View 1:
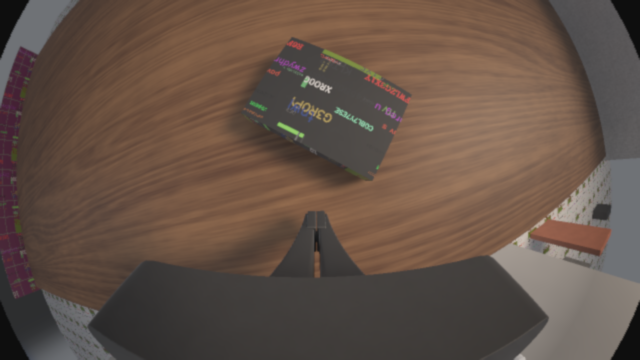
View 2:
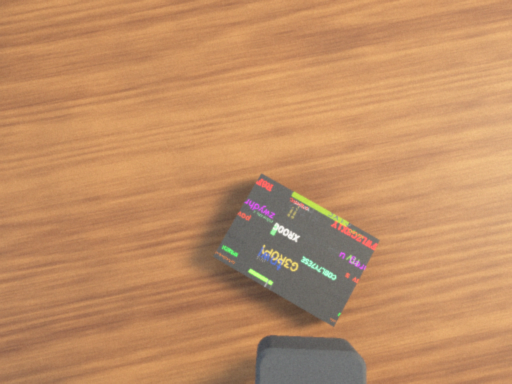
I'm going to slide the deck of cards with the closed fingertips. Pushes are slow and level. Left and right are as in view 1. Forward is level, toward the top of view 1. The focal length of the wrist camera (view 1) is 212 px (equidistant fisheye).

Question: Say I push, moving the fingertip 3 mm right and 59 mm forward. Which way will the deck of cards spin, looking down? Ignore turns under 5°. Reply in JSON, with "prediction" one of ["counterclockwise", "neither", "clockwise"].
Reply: {"prediction": "neither"}
